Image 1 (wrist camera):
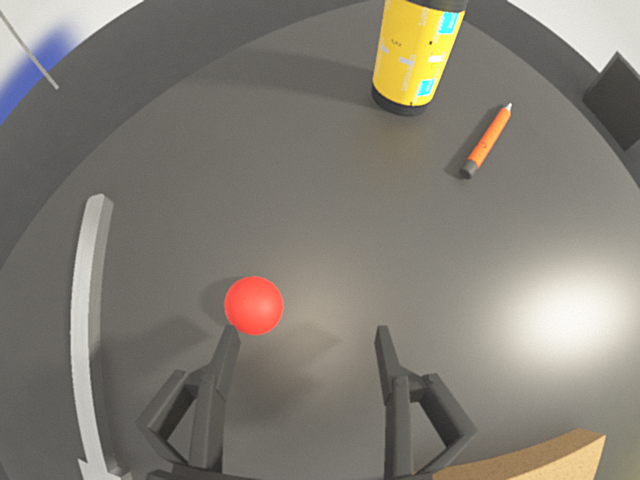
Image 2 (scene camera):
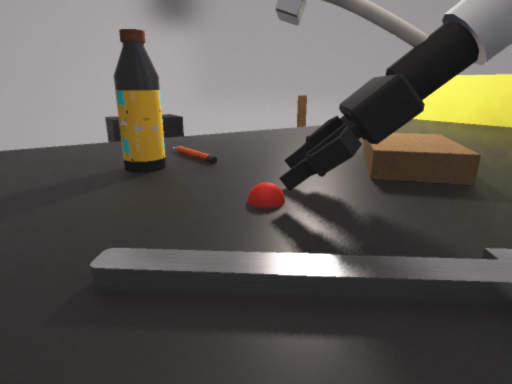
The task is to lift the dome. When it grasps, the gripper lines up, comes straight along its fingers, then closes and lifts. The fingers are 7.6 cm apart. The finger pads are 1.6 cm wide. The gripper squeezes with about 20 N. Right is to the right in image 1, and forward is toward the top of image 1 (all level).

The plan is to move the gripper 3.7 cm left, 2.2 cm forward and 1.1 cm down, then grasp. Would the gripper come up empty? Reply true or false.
false

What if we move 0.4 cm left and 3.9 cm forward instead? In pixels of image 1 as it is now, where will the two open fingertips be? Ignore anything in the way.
(235, 266) and (367, 265)

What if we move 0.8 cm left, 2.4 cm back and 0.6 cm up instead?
(220, 375) and (363, 379)
